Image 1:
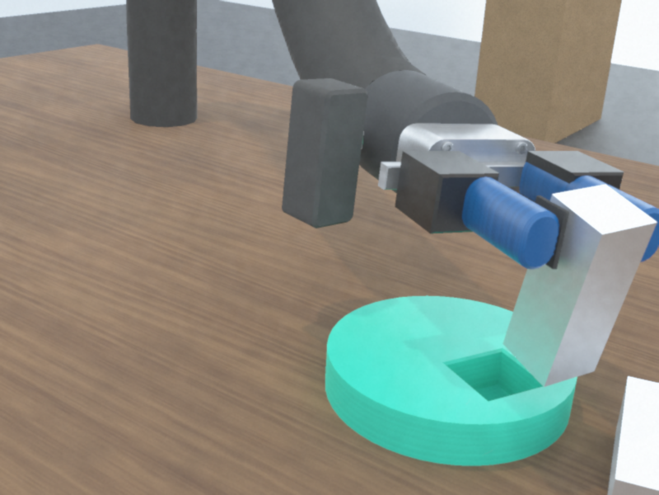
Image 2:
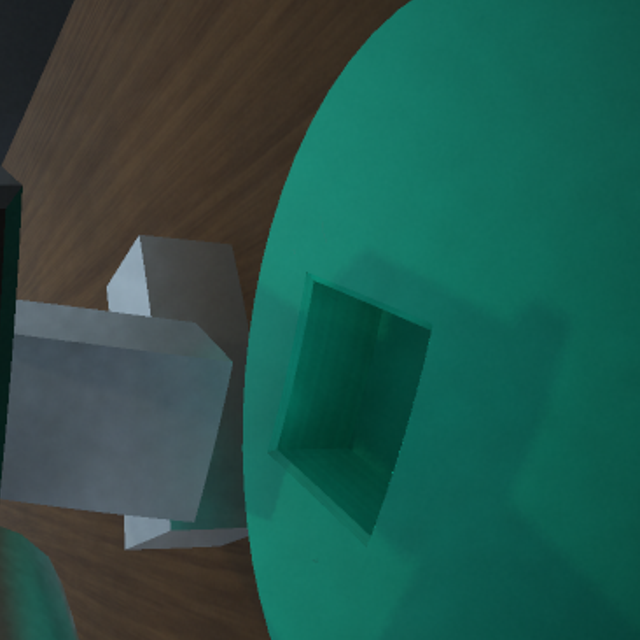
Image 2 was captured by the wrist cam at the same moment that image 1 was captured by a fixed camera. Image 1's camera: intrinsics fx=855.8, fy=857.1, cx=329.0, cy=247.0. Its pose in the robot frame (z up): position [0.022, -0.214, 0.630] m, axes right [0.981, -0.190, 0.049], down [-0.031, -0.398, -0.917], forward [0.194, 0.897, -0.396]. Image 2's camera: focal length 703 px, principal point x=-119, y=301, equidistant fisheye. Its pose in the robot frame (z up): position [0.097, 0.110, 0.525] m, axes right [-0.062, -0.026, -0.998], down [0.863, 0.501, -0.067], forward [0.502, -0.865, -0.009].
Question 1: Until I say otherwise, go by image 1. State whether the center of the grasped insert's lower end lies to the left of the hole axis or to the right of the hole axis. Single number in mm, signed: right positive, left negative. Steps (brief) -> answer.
Tip at x=547, y=357, hole at x=495, y=373
Gap along the axis ≈ 13.7 mm
Pushed straight in, it lands at x=542, y=389
Its miss has a component of 48.6 px right
Scale that way ≈ 2.76 px/mm
Offset = 48.6 / 2.76 = 17.6 mm
Answer: 17.6
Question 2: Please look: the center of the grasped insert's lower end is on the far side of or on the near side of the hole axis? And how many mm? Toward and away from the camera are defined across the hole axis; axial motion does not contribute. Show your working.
Image 1: tip at x=547, y=357, hole at x=495, y=373
Image 2: tip at x=196, y=415, hole at x=339, y=399
Let g be the gap along the axis, d the offset away from image 1's camera, and s the offset to the right in image 1
s ≈ 17.6 mm
In image 1 it looks 8.7 mm out along the axis: 0.86 g + 0.51 d - 0.02 s = 8.7
In image 2 it looks 2.9 mm across the axis (down is positive): 0.9 d + 0.44 s = 2.9
Solving: g = 13.7 mm, d = -5.4 mm
Answer: near side, 5.4 mm
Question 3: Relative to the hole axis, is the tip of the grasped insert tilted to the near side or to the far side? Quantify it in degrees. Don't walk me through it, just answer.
far side, 9°
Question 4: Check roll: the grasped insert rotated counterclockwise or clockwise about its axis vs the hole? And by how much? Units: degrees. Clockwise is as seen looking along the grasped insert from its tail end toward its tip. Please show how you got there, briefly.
Across its tip, its midline runs from x=527, y=336 to x=569, y=379
Matched to the hole, that would run from x=528, y=336 to x=568, y=379
So it's rolled about 2° counterclockwise
Answer: counterclockwise, 2°
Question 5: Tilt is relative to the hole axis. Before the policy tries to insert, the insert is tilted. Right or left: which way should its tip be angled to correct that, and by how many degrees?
Right, 8 degrees
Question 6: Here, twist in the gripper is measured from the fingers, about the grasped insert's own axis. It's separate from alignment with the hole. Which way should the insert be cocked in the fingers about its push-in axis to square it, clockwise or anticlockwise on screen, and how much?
clockwise, 8°
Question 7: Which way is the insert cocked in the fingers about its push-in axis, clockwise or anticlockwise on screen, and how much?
anticlockwise, 8°
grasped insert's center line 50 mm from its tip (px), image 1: x=590, y=244
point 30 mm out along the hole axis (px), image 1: x=506, y=302
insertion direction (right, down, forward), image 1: [-0.05, 0.92, 0.40]
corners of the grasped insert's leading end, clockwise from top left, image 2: x=195, y=322, x=232, y=362, x=194, y=522, x=168, y=456
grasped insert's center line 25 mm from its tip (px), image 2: x=36, y=395
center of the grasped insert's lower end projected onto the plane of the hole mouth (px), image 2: x=270, y=417
